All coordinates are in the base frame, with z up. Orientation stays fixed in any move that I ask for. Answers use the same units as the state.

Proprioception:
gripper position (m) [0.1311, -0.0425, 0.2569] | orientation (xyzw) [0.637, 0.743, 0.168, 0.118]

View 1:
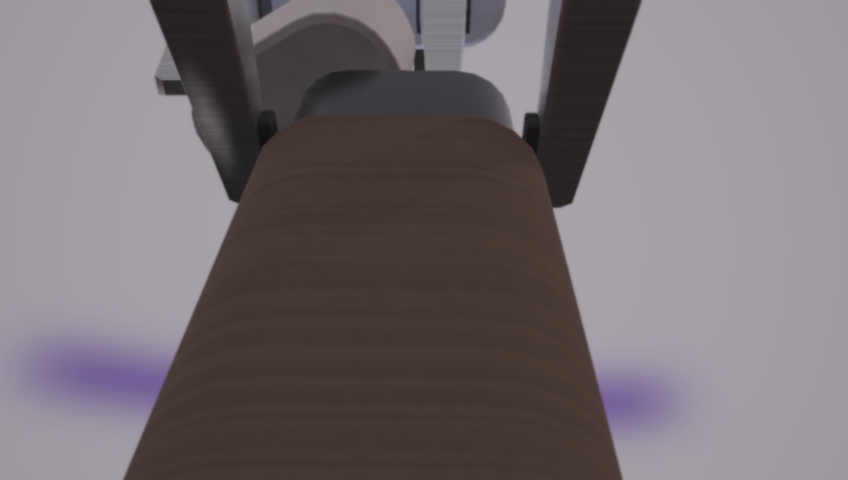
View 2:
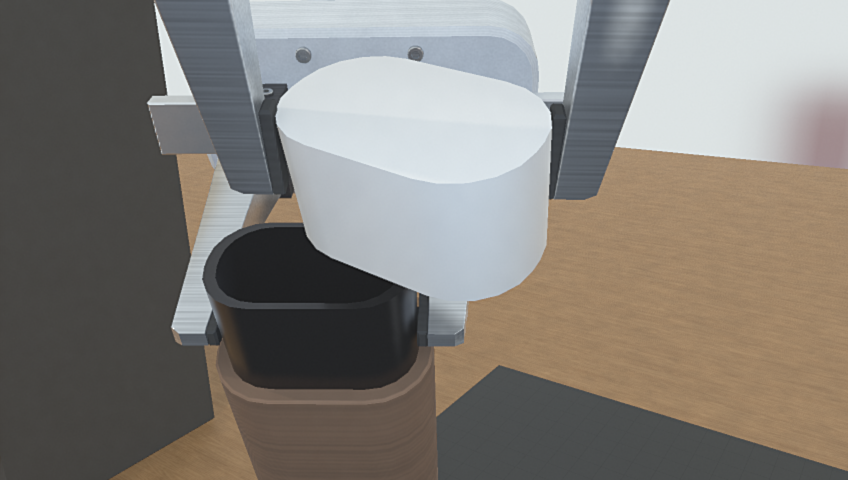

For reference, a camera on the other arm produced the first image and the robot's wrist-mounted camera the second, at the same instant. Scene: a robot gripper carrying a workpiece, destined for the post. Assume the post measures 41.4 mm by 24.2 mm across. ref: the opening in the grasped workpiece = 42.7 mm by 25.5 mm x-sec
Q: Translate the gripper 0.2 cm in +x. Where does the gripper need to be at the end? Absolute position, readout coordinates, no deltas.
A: [0.1331, -0.0425, 0.2569]
